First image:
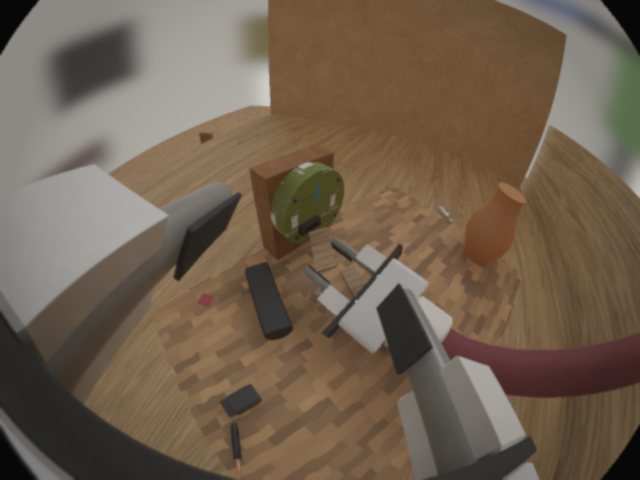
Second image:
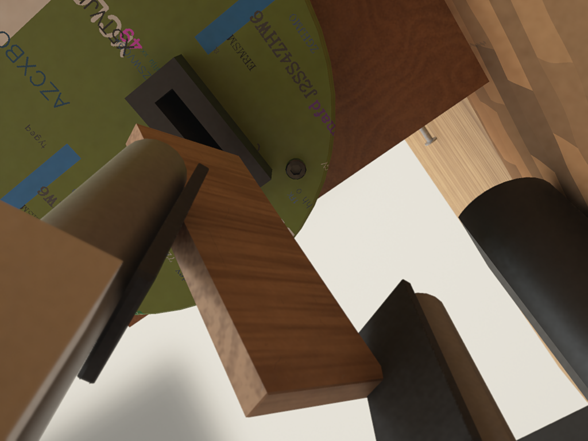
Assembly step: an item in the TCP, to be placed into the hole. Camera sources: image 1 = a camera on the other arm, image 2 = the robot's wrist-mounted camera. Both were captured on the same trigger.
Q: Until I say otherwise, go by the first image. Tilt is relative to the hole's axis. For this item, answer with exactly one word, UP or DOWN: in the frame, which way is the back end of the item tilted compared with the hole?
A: DOWN
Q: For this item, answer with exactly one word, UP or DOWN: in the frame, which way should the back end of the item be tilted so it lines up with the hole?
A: UP
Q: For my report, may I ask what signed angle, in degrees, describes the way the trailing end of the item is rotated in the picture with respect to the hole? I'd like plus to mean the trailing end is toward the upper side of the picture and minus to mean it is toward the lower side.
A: -32°
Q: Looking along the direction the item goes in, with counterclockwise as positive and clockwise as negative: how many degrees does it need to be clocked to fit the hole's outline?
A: -22°
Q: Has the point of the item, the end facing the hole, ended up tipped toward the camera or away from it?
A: Away from it
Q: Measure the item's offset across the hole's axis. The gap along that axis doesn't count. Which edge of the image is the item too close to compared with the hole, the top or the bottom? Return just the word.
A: top
